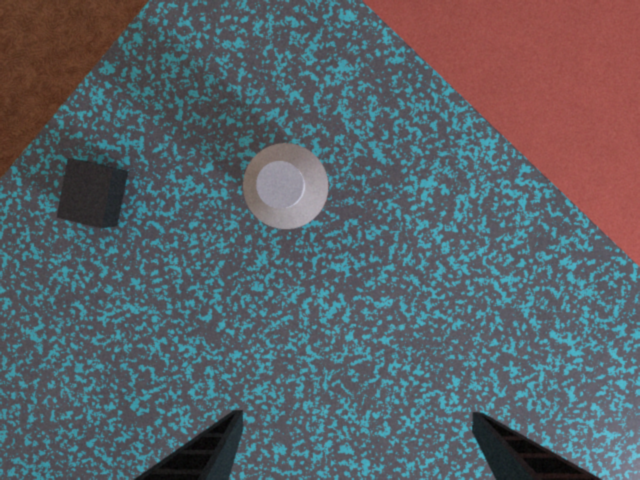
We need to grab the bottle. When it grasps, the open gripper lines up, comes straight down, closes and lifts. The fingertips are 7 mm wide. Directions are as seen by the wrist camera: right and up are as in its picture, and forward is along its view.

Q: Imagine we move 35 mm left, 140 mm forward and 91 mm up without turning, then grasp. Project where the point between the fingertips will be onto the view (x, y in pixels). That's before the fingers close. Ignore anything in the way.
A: [284, 190]

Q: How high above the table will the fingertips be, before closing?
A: 99 mm

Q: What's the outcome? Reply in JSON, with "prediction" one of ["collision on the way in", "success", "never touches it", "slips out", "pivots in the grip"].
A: {"prediction": "success"}

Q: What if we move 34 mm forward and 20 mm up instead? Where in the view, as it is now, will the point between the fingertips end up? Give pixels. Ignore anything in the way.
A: [350, 338]

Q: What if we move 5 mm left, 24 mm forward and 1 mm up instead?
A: [339, 393]
